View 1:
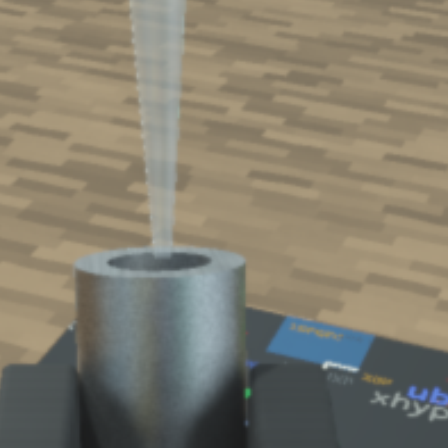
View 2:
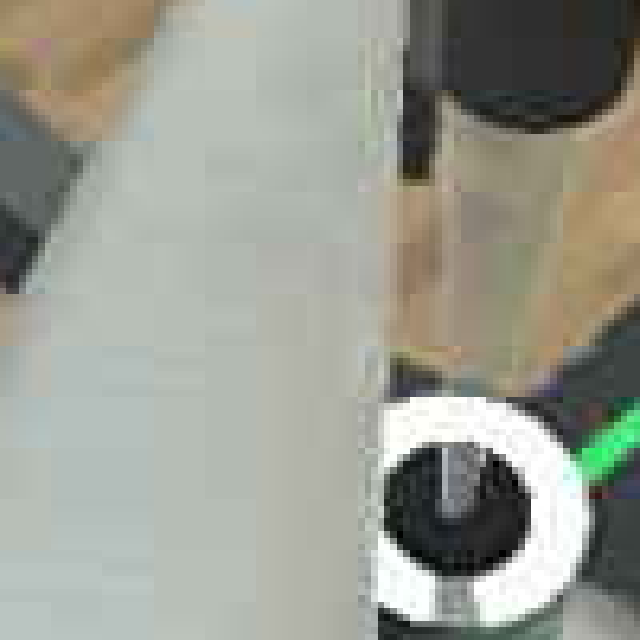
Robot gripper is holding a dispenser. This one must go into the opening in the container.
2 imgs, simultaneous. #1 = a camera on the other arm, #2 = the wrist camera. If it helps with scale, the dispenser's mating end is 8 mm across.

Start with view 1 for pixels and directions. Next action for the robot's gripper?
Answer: It's lined up and straight, so push it straight in.
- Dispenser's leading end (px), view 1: (163, 256)
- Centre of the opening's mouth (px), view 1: (159, 261)
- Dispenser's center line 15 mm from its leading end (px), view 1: (159, 91)
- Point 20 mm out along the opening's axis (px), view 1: (155, 38)
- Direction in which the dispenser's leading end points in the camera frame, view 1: [0.02, 0.98, 0.21]
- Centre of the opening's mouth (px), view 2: (456, 507)
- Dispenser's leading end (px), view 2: (454, 508)
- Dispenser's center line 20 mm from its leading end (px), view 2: (484, 325)
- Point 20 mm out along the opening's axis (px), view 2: (486, 326)
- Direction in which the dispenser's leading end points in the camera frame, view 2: [-0.04, 0.68, 0.73]
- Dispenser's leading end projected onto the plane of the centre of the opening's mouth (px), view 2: (454, 511)
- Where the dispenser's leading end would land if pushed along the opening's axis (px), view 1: (163, 261)
